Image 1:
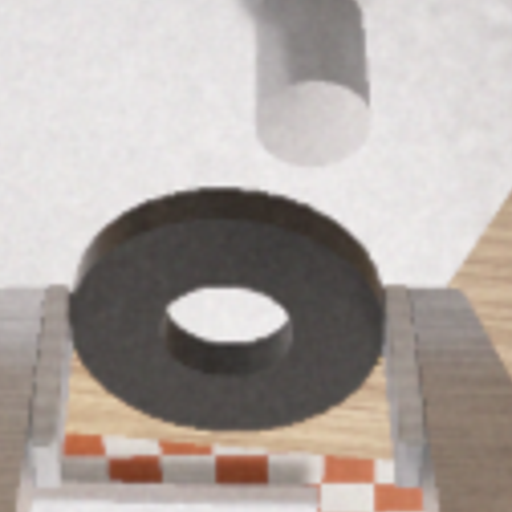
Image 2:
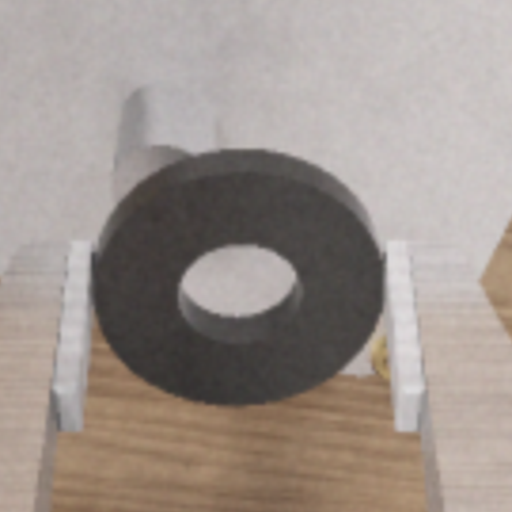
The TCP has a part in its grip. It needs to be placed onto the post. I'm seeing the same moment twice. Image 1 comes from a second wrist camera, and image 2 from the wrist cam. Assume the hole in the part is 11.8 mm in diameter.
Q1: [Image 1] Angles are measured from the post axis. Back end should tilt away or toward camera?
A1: away
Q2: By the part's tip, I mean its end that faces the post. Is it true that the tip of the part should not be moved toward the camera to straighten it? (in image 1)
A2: No
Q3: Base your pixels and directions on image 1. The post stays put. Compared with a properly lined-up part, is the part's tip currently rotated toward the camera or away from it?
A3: The tip is rotated 2.7° away from the camera.
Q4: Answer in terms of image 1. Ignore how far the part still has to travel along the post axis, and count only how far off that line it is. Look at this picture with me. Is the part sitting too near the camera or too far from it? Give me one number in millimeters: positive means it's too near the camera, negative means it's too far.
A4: -2.7 mm
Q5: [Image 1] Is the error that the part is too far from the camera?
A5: Yes
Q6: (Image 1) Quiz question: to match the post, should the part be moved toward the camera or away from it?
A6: Toward it
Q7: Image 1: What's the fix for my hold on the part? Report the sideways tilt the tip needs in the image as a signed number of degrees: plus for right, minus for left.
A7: -2.5°
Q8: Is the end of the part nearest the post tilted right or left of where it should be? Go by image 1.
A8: right
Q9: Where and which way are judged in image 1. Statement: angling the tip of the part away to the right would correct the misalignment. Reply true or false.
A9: false
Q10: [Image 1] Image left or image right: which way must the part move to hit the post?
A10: Image right
